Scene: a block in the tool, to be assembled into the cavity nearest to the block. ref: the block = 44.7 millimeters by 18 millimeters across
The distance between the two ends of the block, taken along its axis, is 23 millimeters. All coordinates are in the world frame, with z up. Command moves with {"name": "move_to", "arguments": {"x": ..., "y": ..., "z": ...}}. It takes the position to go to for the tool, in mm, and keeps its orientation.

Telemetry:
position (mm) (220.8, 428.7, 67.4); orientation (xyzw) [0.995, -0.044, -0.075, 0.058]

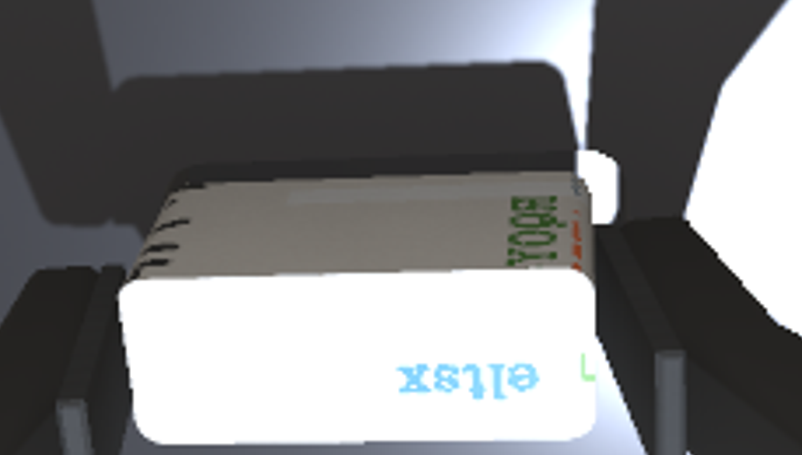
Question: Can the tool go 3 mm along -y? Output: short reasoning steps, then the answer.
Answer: Now at (220.8, 428.7, 67.4)
Move by (0.0, -3.0, 0.0)
x: 220.8 + 0.0 = 220.8
y: 428.7 - 3.0 = 425.7
z: 67.4 + 0.0 = 67.4
Final answer: {"name": "move_to", "arguments": {"x": 220.8, "y": 425.7, "z": 67.4}}

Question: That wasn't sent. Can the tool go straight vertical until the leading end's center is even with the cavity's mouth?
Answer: {"name": "move_to", "arguments": {"x": 220.8, "y": 428.7, "z": 66.9}}
